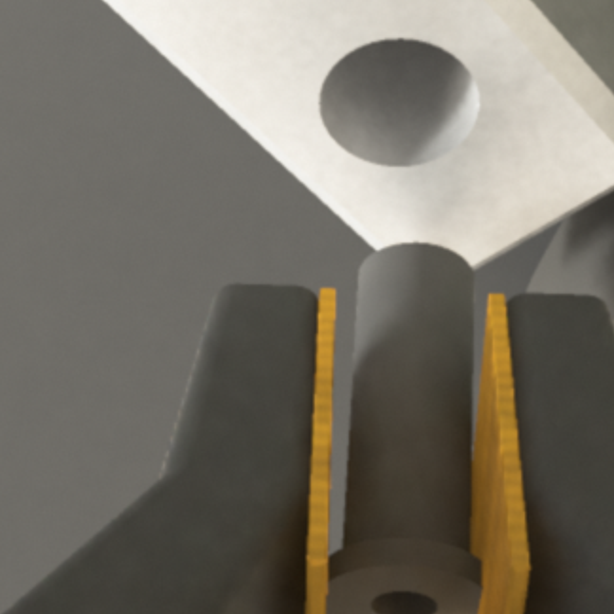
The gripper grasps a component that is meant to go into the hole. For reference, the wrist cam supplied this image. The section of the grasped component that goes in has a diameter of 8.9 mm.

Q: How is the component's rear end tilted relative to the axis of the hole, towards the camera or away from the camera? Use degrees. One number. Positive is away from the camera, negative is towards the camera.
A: +10

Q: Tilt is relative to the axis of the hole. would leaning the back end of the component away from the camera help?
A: no

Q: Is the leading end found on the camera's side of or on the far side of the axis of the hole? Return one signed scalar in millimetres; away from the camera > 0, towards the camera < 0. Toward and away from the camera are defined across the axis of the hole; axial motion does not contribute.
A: +12.4

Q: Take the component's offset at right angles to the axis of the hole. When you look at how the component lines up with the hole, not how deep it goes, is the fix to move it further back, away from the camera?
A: No

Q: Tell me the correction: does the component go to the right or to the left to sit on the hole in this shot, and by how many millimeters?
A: To the left, 1.2 millimeters

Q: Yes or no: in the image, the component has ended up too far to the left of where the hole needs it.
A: No

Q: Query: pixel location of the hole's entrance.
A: [398, 104]

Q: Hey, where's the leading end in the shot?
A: [416, 277]

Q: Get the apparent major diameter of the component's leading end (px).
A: 116 px

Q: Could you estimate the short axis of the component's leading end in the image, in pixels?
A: 69 px

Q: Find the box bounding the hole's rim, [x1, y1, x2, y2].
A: [319, 38, 478, 166]

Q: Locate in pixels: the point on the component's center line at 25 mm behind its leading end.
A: [405, 571]

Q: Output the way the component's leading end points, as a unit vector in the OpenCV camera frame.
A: [0.04, -0.82, 0.56]

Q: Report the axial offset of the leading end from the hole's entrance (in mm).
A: 5.3 mm

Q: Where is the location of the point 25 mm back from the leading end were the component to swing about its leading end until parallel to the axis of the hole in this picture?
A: [420, 536]

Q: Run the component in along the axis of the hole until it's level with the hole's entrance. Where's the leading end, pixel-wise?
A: [415, 231]
